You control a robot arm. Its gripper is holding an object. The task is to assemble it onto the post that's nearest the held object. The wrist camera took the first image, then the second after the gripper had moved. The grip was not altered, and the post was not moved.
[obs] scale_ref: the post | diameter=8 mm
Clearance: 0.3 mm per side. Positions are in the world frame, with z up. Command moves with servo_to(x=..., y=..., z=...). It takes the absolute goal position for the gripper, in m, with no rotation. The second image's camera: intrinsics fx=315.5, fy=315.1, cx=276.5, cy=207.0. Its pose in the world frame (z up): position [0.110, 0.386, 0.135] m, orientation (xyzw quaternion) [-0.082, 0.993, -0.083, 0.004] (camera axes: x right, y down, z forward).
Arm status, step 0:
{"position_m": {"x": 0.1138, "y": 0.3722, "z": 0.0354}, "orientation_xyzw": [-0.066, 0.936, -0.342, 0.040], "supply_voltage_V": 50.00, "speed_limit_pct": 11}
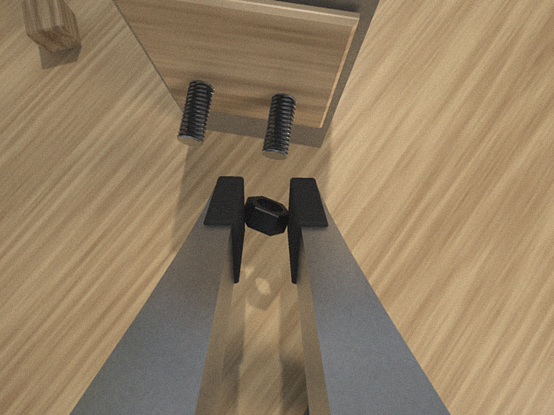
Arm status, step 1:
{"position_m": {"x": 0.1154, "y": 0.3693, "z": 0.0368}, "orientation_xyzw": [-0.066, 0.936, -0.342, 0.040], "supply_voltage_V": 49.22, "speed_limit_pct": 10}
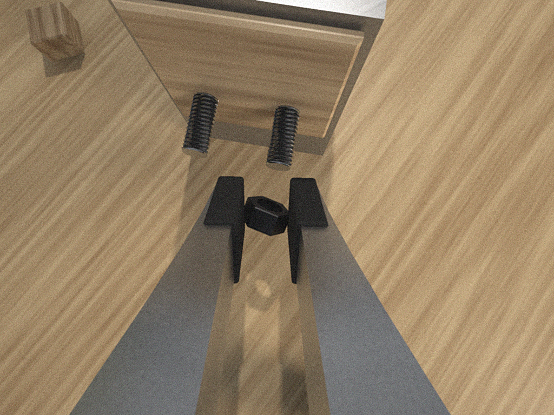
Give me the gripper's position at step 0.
{"x": 0.1138, "y": 0.3722, "z": 0.0354}
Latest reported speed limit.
10%
